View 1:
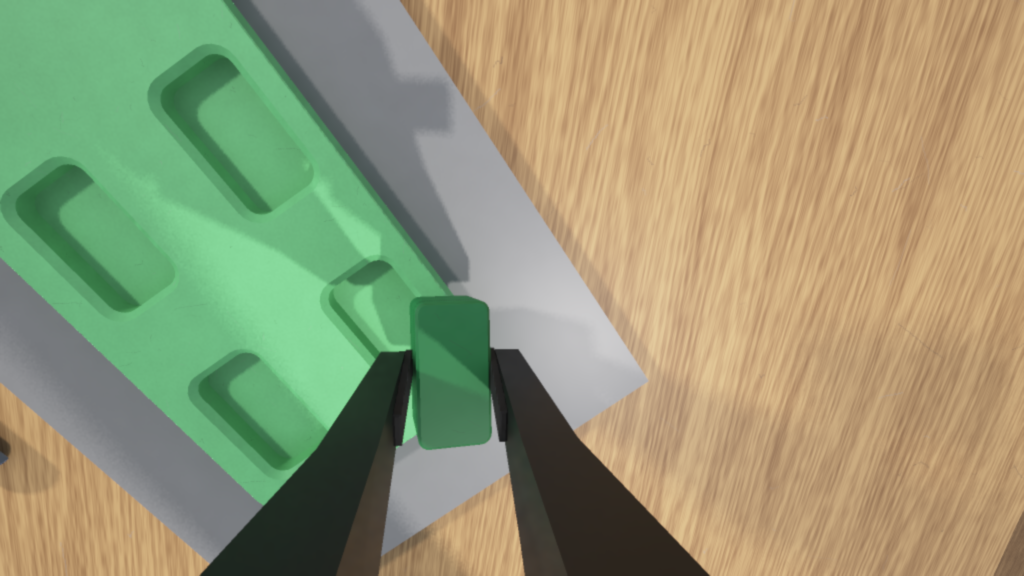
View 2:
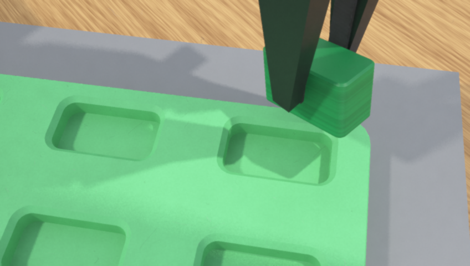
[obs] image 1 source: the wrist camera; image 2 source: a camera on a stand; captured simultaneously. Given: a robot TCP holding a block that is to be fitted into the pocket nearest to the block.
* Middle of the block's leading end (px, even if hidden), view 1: [443, 358]
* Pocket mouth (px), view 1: [392, 328]
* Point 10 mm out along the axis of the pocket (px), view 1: [388, 340]
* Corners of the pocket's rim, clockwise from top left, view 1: [320, 298], [381, 255], [460, 356], [403, 395]
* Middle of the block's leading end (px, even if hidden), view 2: [316, 106]
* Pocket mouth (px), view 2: [278, 149]
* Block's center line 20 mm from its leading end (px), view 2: [316, 58]
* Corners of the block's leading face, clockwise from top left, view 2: [266, 99], [295, 78], [370, 114], [340, 139]
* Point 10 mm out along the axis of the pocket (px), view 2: [279, 134]
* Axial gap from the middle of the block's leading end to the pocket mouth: 14.8 mm
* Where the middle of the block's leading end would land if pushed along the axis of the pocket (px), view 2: [312, 130]
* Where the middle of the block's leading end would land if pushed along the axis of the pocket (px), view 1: [443, 338]
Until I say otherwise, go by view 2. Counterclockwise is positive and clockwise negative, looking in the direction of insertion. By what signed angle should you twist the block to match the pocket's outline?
+35°
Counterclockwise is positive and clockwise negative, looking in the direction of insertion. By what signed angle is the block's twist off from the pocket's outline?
-35°
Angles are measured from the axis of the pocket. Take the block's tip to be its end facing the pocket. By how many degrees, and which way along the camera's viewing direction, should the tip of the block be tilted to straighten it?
14° away from the camera
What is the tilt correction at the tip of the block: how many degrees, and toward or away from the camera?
14° away from the camera
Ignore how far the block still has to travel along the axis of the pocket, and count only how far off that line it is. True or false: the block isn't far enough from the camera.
False
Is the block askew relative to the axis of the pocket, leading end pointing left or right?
Right
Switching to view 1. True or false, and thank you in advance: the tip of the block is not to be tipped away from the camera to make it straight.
True
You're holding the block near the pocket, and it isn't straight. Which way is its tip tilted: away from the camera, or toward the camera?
away
